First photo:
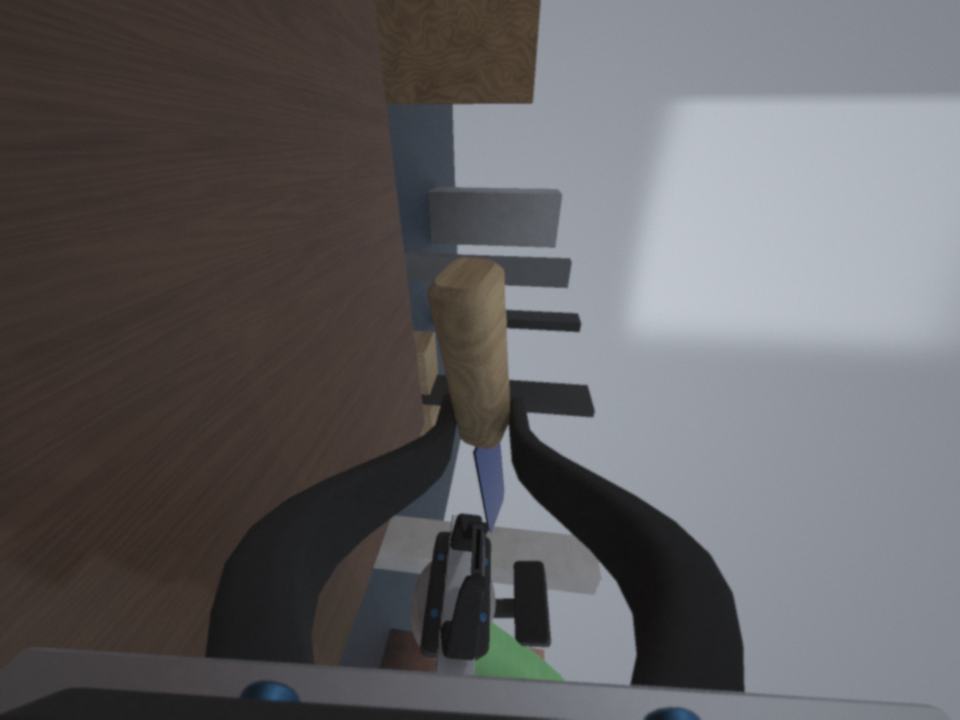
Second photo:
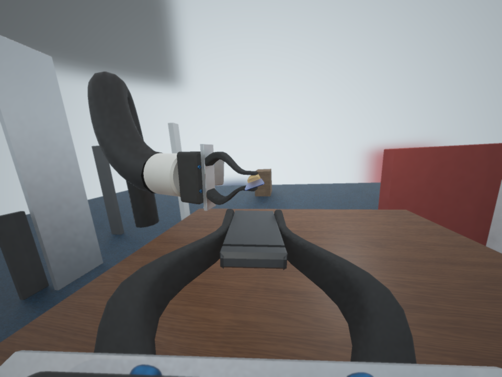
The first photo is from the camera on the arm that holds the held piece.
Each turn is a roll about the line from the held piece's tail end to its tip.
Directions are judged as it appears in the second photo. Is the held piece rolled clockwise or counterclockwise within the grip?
Counterclockwise

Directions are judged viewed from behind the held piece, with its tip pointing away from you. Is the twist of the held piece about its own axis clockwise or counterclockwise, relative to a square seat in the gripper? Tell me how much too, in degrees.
Clockwise, 20 degrees
